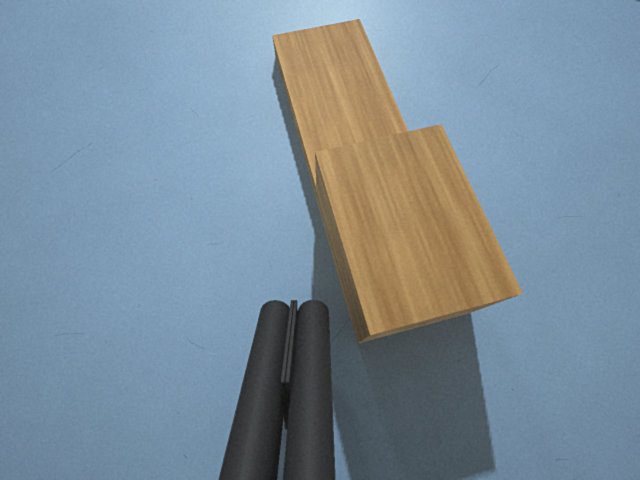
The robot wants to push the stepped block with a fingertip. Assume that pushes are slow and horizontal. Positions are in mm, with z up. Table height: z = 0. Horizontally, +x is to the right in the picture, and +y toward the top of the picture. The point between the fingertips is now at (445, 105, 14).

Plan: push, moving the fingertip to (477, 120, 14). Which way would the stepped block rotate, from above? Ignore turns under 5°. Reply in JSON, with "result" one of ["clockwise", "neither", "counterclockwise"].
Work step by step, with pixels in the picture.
The push goes from (295, 321) to (379, 280).
In the picture, it goes mostly right.
The center of mass is at (375, 185).
The push's line passes below the center of mass.
Pushing right, below the center of mass, turns it counterclockwise.
Answer: {"result": "counterclockwise"}
